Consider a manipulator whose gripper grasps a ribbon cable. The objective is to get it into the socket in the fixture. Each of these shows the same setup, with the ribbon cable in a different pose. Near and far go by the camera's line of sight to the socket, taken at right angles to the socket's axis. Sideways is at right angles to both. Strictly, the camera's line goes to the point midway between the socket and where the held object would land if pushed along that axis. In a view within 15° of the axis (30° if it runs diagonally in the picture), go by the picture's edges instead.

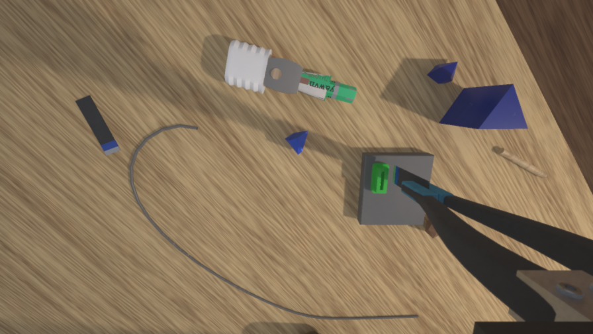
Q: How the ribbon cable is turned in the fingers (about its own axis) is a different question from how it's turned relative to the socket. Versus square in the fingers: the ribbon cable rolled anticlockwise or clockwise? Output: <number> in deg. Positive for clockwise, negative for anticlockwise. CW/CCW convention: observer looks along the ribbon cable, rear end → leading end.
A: 0
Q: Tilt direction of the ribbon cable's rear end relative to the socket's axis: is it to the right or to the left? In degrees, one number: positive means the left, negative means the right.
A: -1

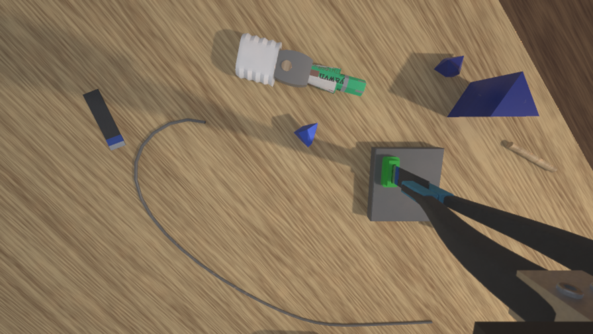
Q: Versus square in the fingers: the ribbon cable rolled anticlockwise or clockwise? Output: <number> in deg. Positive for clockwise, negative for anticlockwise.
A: 0
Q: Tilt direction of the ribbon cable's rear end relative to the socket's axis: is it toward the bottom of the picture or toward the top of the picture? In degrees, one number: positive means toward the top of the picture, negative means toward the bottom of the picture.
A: 0

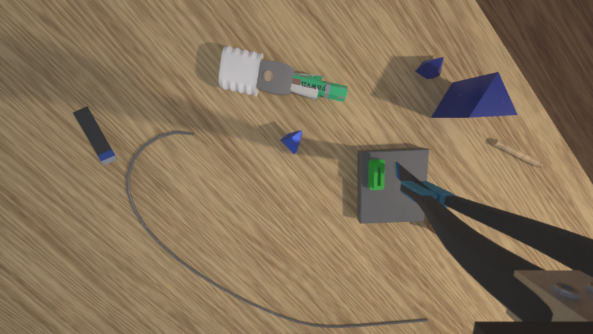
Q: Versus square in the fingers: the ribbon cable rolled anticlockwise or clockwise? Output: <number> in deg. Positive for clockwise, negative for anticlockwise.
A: -15
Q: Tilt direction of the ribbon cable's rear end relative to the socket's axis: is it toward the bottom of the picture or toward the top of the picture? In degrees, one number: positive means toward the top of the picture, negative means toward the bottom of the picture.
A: -8

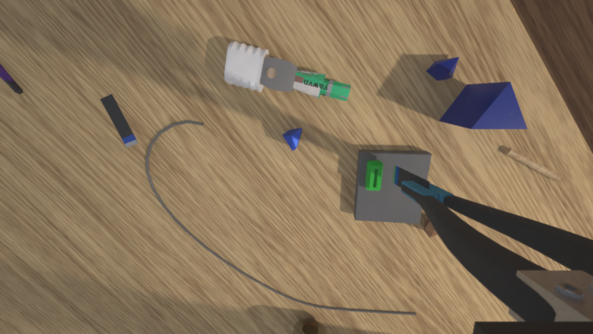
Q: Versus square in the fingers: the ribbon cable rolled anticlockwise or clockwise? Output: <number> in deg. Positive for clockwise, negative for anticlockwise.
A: 0
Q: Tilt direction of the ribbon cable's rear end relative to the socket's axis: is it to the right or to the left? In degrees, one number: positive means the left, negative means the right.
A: -7

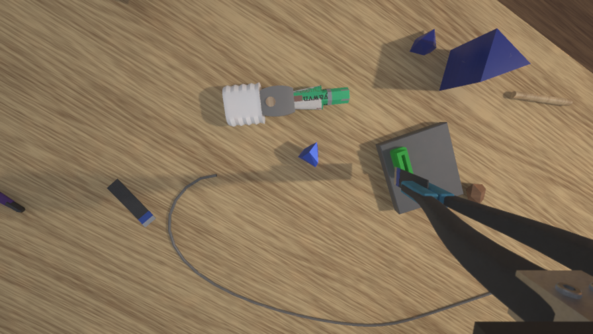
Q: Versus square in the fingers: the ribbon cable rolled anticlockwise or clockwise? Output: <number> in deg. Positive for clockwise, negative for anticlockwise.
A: -1
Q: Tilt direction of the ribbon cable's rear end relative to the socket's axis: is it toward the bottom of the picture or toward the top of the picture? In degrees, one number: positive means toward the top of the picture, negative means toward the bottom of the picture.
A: +1

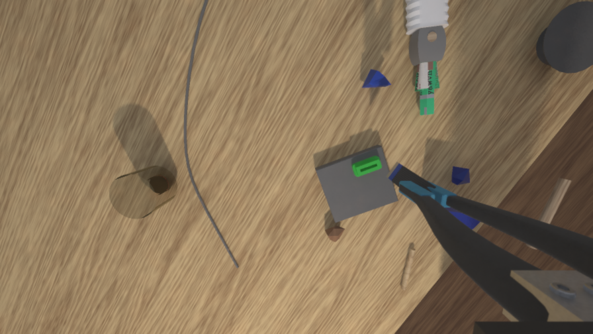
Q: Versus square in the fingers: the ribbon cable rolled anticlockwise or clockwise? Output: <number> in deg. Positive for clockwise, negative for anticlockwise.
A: +30
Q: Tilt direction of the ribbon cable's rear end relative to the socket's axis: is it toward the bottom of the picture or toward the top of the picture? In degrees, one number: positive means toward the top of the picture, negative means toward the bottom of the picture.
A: -4

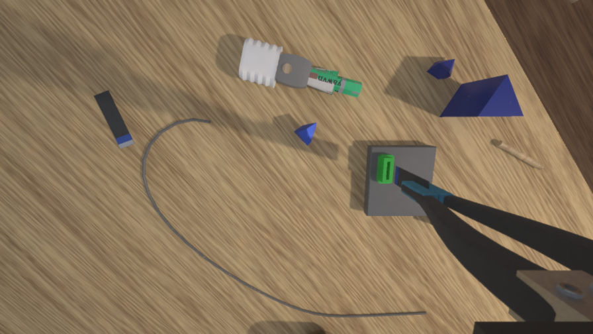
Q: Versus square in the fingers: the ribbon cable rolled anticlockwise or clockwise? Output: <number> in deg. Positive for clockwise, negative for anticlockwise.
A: 0
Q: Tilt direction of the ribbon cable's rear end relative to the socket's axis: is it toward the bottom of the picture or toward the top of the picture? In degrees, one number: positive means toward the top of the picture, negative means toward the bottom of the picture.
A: 0

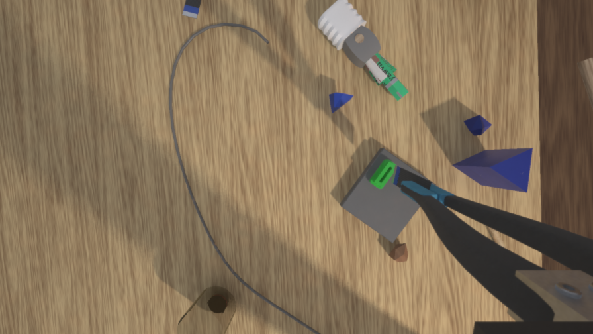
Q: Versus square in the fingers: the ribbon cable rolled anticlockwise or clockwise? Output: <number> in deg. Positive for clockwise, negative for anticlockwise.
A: +8
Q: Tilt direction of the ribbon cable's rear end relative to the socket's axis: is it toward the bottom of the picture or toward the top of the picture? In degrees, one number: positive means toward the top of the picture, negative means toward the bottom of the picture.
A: -9
